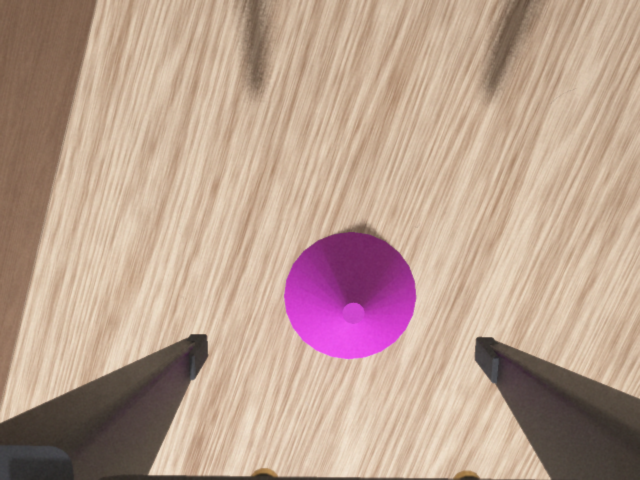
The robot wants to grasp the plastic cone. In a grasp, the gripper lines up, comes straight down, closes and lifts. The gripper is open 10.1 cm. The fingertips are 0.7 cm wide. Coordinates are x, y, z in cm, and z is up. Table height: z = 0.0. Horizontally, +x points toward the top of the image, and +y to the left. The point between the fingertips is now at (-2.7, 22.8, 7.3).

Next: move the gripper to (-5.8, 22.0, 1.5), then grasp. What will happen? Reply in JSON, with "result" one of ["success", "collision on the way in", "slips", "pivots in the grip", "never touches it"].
{"result": "never touches it"}

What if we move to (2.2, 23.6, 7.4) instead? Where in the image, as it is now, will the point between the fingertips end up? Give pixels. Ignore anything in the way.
(319, 221)

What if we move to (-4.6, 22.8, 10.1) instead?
(344, 437)

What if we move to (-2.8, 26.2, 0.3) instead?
(272, 295)

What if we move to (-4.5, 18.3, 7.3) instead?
(457, 391)

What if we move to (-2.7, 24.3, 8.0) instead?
(300, 354)

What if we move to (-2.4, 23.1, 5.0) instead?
(332, 317)
